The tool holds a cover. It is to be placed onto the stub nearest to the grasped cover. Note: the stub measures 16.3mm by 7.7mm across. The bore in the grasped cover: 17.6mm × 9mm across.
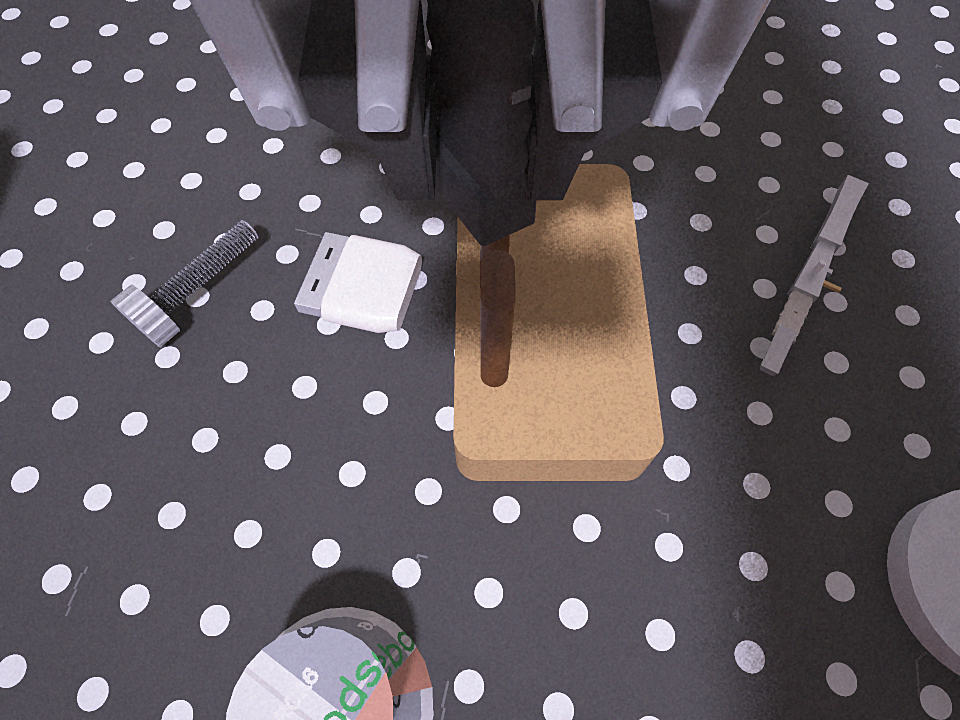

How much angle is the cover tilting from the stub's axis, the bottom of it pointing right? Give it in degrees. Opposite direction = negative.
1
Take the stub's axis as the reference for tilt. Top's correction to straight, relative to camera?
6° toward the camera.
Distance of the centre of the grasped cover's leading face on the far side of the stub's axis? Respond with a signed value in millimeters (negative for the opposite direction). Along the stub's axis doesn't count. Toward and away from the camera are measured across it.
1.9
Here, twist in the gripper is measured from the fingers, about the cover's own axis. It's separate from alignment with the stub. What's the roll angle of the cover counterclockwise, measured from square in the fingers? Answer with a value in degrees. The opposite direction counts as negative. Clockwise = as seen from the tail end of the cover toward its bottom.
31
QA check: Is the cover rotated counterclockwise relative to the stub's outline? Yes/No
Yes
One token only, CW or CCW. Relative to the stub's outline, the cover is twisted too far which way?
CCW
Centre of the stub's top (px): (497, 280)
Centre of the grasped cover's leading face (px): (481, 201)
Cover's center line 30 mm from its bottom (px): (478, 53)
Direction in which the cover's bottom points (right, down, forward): [0.02, 0.53, 0.85]
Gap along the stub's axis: 23.7 mm
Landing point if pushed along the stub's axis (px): (481, 272)
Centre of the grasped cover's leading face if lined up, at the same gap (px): (500, 210)
